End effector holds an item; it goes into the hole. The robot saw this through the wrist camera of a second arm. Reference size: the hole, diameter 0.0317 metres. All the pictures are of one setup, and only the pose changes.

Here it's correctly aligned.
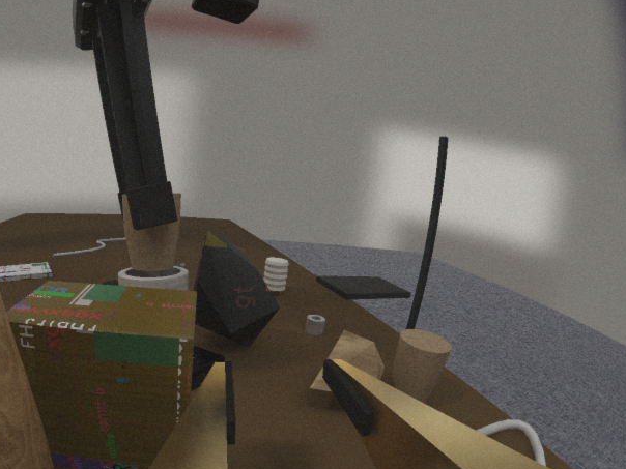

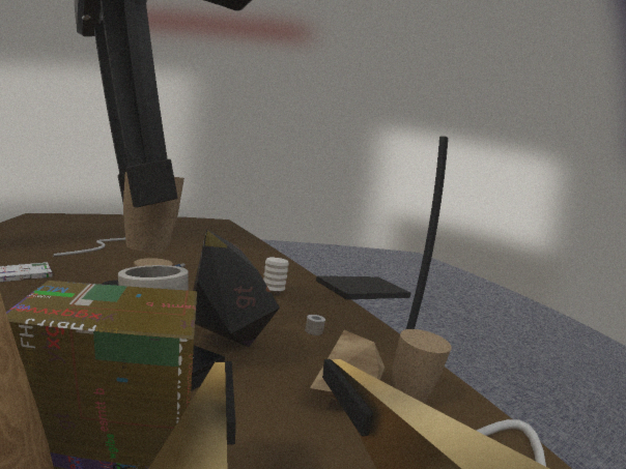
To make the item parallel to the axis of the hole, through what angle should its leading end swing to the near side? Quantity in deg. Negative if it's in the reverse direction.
4.0
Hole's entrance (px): [153, 271]
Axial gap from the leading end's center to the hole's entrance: 14 mm

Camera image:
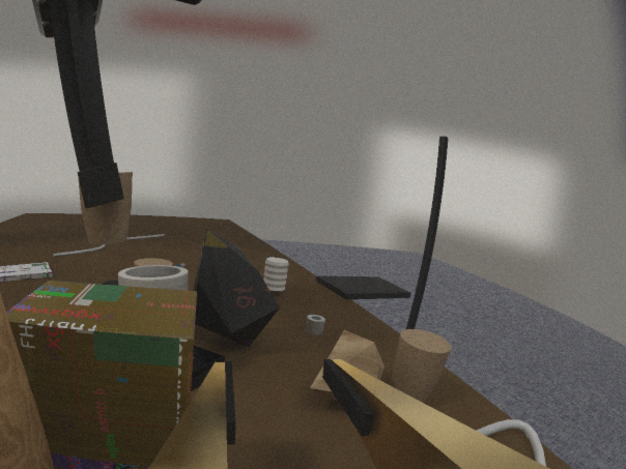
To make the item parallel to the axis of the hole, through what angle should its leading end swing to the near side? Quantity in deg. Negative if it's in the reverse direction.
5.2
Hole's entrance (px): [153, 271]
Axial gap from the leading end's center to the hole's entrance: 16 mm
